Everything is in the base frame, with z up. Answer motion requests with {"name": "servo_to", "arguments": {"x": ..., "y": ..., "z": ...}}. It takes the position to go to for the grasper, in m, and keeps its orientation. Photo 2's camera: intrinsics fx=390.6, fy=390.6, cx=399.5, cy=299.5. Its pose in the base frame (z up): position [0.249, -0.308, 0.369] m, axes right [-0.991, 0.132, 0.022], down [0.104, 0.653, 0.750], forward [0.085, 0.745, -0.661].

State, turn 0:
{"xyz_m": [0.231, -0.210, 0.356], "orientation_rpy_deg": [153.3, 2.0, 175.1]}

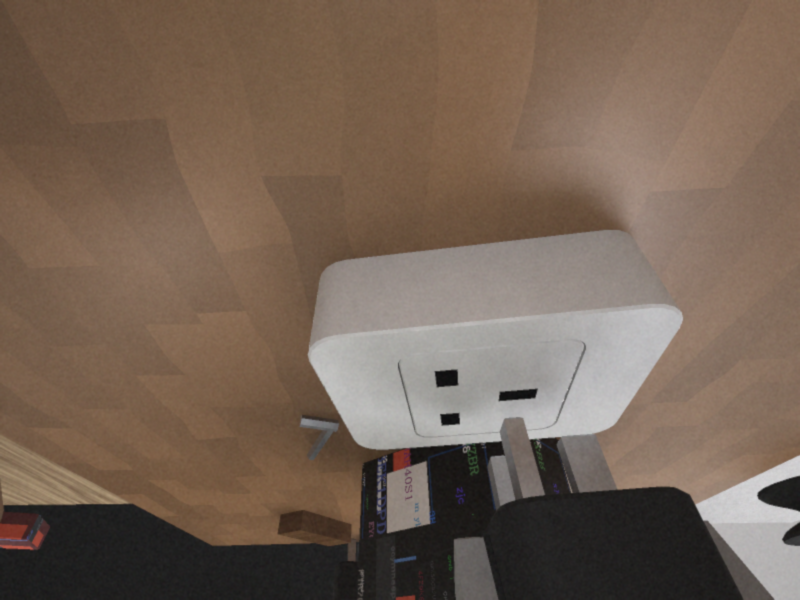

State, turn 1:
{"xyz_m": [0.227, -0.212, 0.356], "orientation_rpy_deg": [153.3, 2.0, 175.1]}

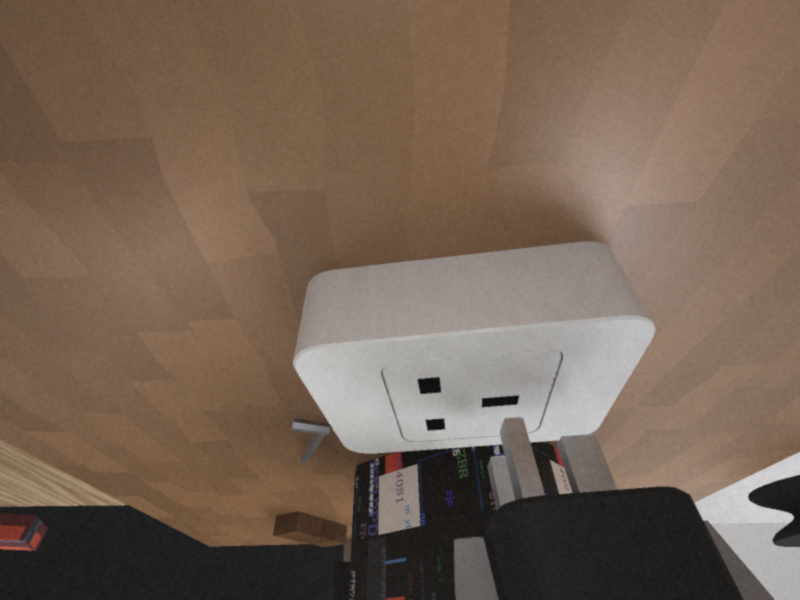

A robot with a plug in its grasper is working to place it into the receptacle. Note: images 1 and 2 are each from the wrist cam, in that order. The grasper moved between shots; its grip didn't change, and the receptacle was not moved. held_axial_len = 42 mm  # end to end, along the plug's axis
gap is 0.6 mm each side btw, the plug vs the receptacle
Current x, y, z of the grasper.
[0.227, -0.212, 0.356]

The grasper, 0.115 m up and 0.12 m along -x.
{"name": "servo_to", "arguments": {"x": 0.107, "y": -0.212, "z": 0.471}}

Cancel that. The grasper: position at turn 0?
[0.231, -0.210, 0.356]
